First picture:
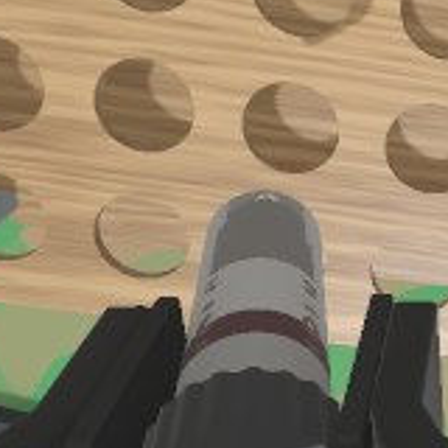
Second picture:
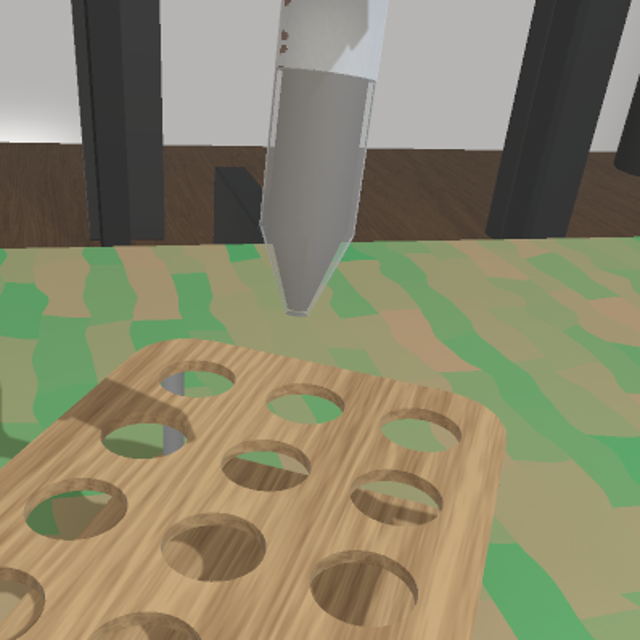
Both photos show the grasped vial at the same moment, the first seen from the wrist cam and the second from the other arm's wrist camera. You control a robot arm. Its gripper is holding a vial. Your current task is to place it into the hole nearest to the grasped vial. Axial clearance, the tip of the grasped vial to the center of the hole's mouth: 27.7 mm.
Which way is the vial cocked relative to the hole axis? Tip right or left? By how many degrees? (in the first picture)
Left, 11°
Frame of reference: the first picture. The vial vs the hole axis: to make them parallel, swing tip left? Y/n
No
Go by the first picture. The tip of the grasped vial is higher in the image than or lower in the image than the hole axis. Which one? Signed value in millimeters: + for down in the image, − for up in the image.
3.0
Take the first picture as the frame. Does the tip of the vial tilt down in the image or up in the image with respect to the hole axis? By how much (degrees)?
Up, 1°
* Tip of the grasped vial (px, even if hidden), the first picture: [266, 205]
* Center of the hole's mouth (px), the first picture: [290, 128]
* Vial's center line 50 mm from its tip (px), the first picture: [255, 396]
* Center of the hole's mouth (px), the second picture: [266, 464]
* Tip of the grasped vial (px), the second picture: [296, 314]
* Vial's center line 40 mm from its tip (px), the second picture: [332, 21]
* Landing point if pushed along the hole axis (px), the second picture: [284, 460]
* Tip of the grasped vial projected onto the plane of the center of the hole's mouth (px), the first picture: [305, 145]
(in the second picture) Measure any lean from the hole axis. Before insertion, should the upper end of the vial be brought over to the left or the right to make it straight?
left
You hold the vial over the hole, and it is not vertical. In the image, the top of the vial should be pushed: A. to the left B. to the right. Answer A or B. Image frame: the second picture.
A
